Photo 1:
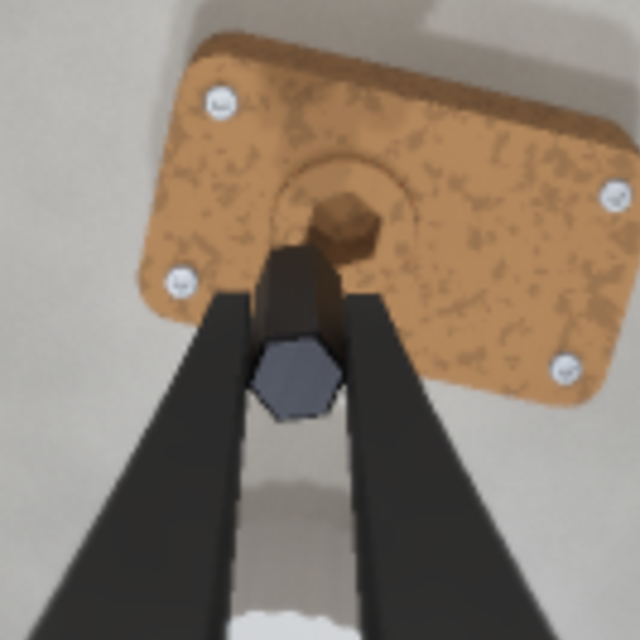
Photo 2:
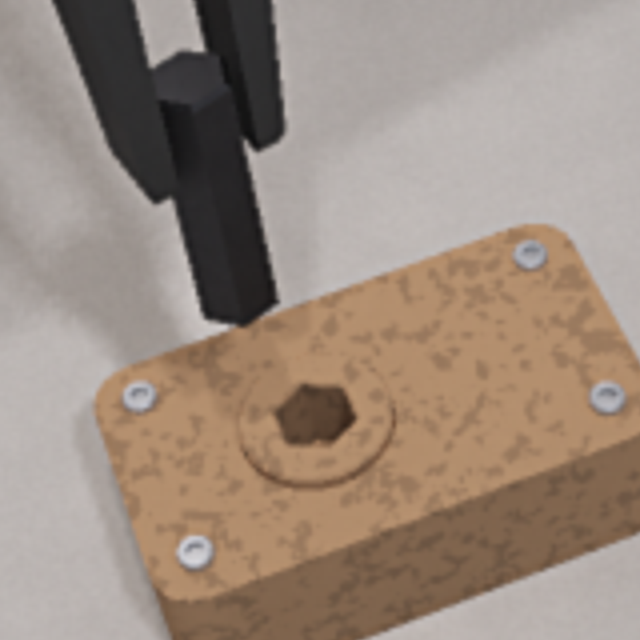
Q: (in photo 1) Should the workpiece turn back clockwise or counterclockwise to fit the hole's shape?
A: counterclockwise
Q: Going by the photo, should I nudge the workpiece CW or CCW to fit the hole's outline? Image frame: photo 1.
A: Nudge it 9° CCW.
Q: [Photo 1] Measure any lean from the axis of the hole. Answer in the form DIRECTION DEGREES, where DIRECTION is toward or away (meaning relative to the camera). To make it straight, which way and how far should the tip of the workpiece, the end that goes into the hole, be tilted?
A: toward 2
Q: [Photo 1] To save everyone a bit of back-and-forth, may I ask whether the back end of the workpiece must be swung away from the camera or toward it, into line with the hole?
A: Away
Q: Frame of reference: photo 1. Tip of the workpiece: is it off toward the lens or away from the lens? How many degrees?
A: Away from the lens, 2°
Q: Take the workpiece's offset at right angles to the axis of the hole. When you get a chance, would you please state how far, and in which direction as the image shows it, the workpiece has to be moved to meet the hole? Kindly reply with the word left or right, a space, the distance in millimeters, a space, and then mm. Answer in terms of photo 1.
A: right 4.8 mm
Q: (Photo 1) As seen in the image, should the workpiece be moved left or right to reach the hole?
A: Right
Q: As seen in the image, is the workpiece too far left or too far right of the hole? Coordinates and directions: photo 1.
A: Too far left
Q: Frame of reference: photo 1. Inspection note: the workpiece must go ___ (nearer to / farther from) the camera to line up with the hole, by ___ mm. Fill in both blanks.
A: Farther from, 0.8 mm
